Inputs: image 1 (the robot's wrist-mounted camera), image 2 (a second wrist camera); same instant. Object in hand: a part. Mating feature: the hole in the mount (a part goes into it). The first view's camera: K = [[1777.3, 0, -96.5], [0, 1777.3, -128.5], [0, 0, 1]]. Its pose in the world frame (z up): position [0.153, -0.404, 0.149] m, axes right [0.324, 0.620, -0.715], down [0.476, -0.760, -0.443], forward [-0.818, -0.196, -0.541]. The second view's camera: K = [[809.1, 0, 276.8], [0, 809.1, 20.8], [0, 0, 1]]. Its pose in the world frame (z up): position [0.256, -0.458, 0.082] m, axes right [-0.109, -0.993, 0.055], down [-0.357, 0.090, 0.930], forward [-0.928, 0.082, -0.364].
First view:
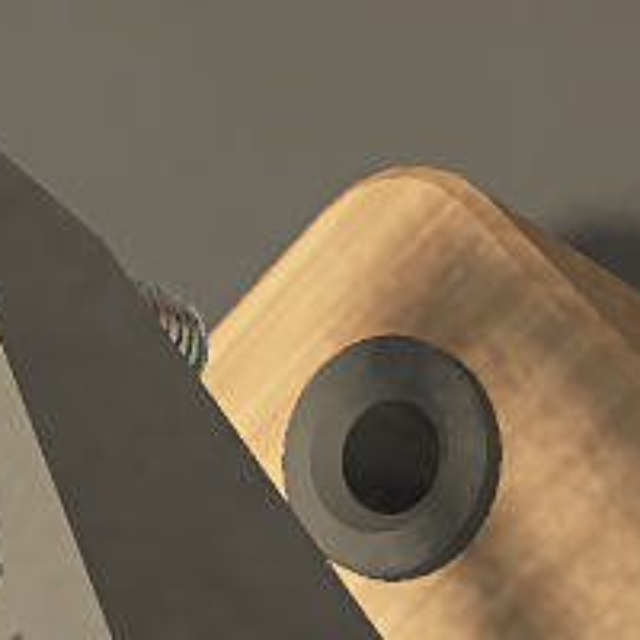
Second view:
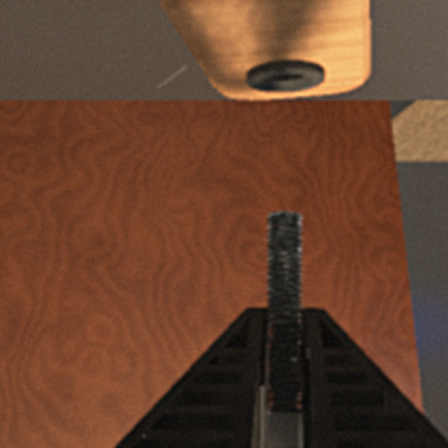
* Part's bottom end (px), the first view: (161, 352)
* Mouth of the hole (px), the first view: (376, 450)
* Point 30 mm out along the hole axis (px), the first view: (133, 335)
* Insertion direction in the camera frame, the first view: [0.71, 0.44, 0.54]
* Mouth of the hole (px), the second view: (286, 82)
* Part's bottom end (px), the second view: (284, 215)
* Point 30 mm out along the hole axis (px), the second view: (294, 210)
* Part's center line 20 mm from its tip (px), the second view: (284, 310)
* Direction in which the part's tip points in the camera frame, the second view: [0.01, -0.87, 0.49]
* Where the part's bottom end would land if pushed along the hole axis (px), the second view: (276, 78)
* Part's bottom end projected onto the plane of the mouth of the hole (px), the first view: (421, 473)

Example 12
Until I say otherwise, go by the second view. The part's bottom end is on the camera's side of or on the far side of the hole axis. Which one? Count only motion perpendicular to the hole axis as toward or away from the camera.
Camera's side

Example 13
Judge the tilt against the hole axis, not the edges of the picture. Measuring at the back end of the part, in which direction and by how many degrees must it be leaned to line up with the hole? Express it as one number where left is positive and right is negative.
-3°

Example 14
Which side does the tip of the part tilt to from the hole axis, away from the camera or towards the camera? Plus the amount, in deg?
8° away

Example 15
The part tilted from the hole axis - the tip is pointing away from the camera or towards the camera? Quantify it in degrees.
8° away

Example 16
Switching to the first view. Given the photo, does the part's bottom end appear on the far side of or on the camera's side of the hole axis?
Camera's side

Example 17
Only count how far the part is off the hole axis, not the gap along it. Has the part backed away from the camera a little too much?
No

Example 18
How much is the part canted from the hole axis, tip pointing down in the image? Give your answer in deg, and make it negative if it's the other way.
-1

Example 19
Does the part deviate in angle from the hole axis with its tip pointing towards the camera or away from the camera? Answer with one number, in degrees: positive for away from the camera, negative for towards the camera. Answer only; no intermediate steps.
+9
